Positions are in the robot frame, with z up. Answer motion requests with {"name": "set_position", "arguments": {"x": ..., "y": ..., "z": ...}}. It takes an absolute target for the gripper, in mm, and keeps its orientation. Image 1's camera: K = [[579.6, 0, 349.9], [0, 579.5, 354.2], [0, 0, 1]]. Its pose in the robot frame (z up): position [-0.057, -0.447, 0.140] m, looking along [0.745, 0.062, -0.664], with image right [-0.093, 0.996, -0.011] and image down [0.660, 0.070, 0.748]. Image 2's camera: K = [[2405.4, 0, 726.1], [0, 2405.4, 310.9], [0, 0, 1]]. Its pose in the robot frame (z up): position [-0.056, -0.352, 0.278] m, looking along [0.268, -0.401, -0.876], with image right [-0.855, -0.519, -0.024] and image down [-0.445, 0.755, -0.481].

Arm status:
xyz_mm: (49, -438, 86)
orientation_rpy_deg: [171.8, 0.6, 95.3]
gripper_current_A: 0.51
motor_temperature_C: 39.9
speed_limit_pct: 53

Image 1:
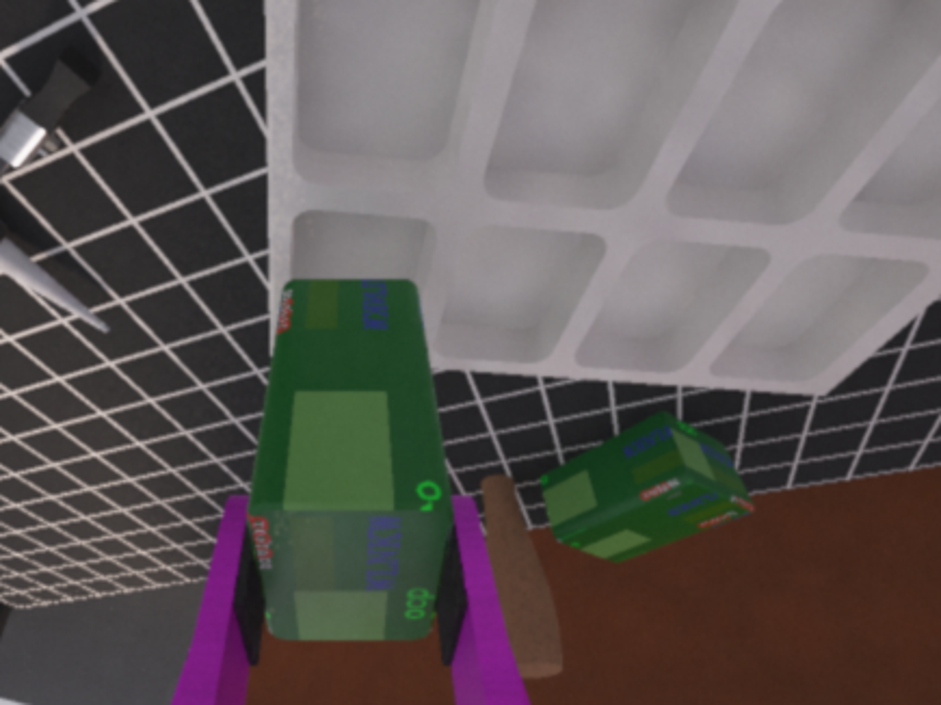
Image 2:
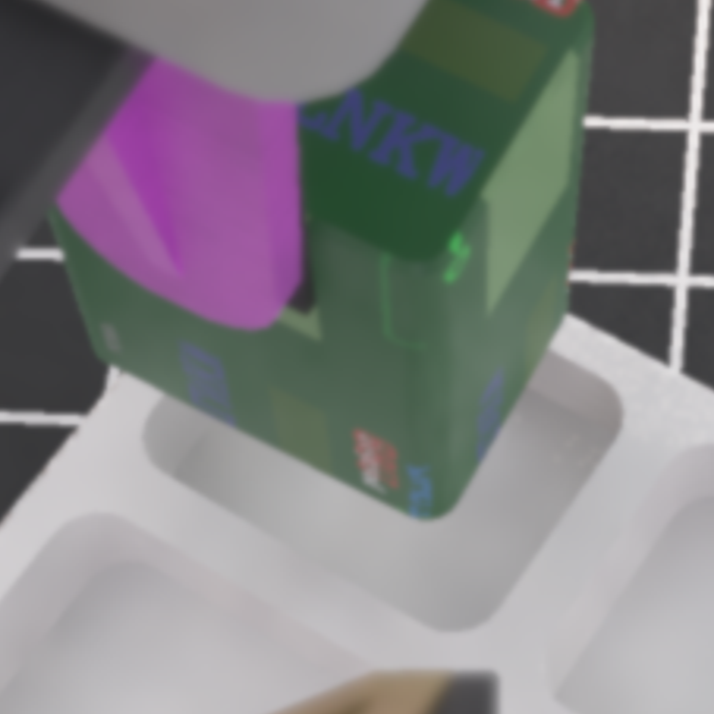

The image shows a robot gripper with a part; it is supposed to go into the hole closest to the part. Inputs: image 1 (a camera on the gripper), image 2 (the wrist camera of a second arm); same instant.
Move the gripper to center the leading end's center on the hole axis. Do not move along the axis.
{"name": "set_position", "arguments": {"x": 45, "y": -437, "z": 86}}
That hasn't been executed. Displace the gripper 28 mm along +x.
{"name": "set_position", "arguments": {"x": 77, "y": -438, "z": 86}}
